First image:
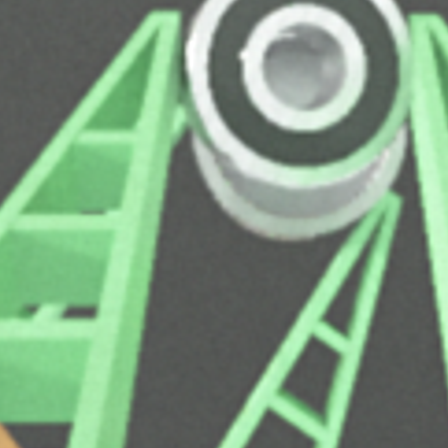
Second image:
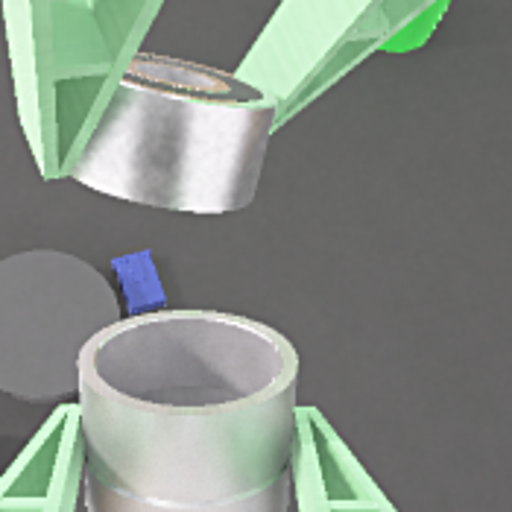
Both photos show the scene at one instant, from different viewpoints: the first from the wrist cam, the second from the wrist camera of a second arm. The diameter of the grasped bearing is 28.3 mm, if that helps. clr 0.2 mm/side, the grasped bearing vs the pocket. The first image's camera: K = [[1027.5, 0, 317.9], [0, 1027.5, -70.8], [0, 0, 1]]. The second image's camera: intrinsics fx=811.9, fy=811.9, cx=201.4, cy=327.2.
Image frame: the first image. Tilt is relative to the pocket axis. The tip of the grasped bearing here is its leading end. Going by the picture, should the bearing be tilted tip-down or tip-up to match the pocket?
tip-down
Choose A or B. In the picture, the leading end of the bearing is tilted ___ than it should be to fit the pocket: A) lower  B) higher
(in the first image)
B
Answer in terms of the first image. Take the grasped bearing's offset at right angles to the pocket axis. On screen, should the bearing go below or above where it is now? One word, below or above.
below
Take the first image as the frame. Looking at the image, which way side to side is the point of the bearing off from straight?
Left
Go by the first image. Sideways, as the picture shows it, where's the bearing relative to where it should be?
Too far left
